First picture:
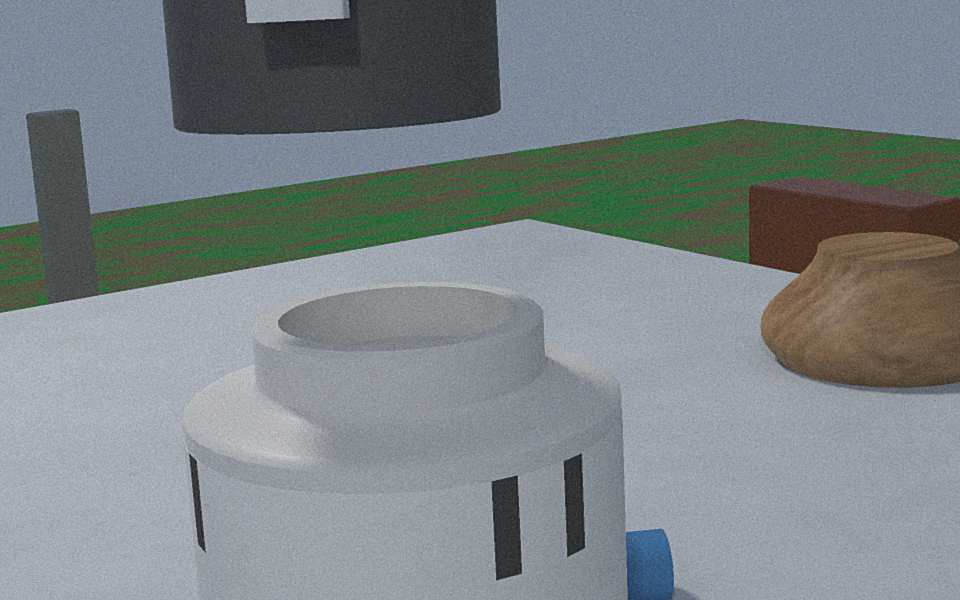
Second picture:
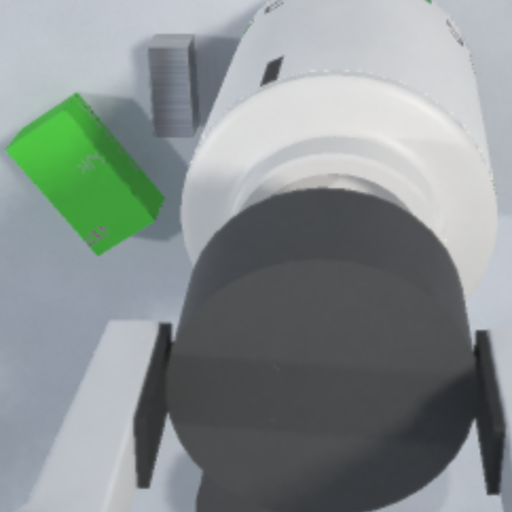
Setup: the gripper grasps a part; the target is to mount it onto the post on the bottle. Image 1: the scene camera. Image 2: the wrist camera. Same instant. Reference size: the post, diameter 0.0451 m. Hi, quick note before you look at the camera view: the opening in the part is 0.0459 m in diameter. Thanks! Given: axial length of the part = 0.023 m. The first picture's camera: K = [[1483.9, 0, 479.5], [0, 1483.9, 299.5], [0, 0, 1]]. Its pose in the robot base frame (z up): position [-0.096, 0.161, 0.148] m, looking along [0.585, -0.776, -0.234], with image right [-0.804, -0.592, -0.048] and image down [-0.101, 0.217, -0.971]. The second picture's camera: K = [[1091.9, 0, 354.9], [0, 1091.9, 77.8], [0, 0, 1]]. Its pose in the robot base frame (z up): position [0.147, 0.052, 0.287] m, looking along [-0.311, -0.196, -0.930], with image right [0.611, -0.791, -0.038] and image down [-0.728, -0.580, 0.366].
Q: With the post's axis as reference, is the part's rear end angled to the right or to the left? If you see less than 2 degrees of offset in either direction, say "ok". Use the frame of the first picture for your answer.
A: ok

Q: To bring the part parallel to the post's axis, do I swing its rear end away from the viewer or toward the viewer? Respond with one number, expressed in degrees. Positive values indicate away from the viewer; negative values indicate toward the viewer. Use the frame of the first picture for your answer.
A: -2
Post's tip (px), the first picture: (397, 313)
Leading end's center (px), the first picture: (339, 118)
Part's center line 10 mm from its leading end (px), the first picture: (334, 51)
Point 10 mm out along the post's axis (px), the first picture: (393, 250)
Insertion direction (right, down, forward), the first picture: [0.05, 0.97, 0.23]
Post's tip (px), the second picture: (335, 255)
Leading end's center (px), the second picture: (325, 310)
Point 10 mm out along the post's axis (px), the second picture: (332, 281)
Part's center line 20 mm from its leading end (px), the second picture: (322, 381)
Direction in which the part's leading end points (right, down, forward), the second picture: [0.00, -0.37, 0.93]
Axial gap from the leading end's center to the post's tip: 31 mm
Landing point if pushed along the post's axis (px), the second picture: (335, 225)
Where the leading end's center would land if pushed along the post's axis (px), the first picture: (353, 315)
